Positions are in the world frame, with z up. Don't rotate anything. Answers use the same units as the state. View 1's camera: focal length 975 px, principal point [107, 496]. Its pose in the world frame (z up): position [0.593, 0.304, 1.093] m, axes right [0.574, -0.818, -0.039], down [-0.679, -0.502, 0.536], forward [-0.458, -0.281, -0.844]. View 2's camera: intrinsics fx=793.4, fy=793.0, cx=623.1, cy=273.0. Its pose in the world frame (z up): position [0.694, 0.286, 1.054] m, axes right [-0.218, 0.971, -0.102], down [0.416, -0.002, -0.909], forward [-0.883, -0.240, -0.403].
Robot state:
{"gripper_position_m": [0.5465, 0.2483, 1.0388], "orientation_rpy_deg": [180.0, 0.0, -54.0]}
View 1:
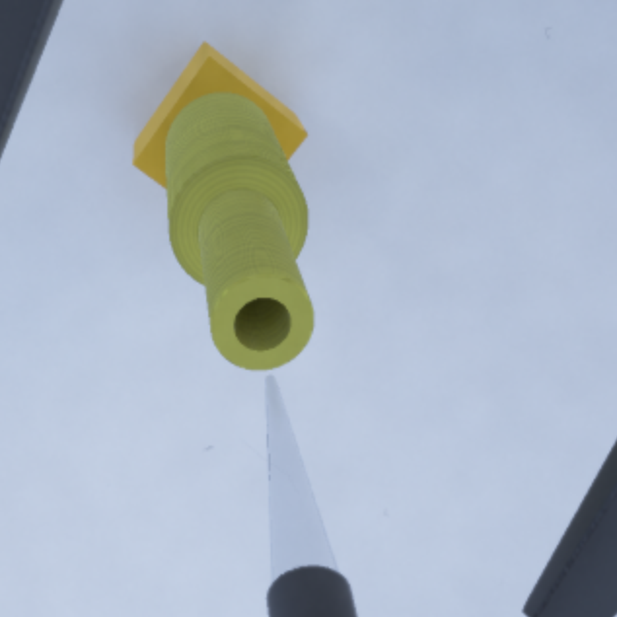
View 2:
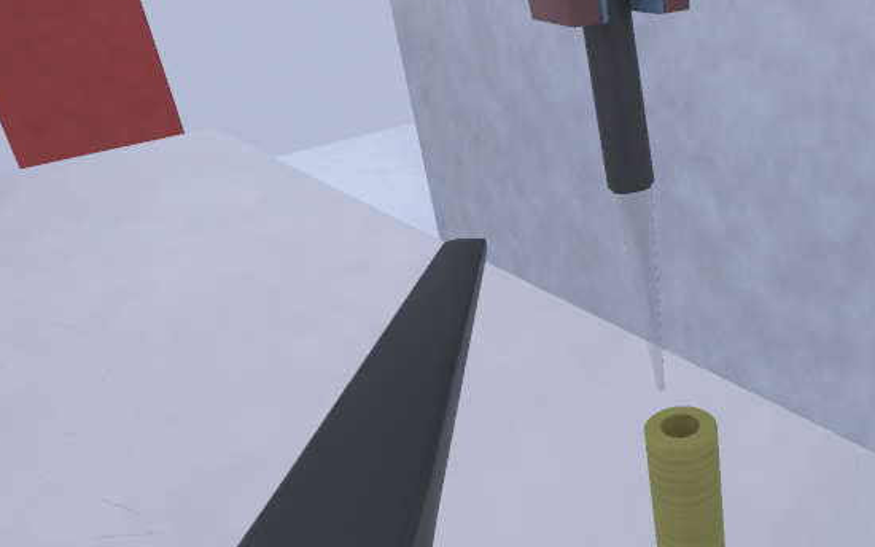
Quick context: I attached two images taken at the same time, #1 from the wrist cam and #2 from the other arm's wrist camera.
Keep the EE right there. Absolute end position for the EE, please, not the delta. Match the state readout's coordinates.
[0.5465, 0.2483, 1.0388]

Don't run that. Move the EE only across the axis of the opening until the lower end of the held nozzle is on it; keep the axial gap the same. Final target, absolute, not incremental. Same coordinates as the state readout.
[0.5508, 0.2526, 1.0388]
